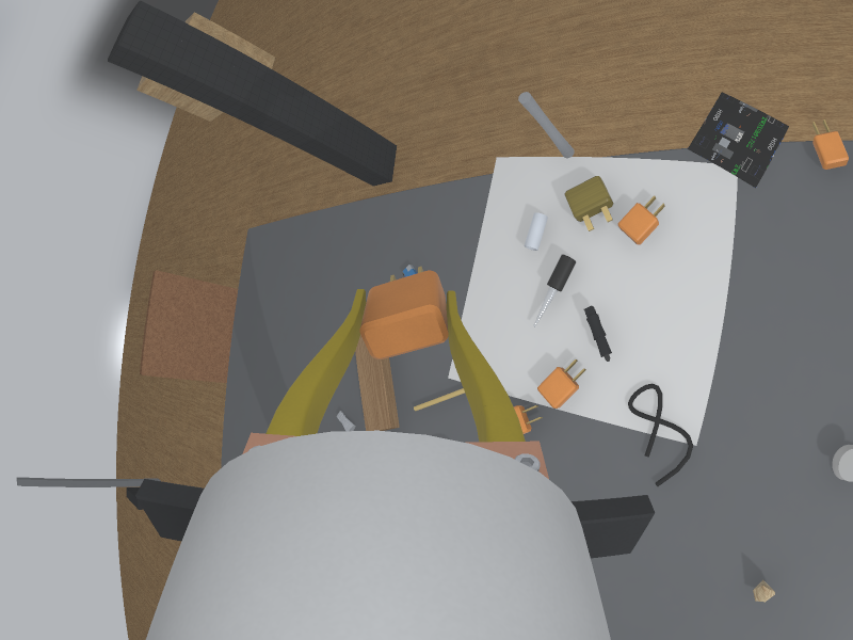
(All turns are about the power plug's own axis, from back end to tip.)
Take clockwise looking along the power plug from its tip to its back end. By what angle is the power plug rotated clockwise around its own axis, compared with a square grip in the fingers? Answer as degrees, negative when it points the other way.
+20
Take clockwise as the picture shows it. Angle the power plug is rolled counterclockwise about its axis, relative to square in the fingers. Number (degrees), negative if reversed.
+20
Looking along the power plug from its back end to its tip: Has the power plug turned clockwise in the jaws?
No
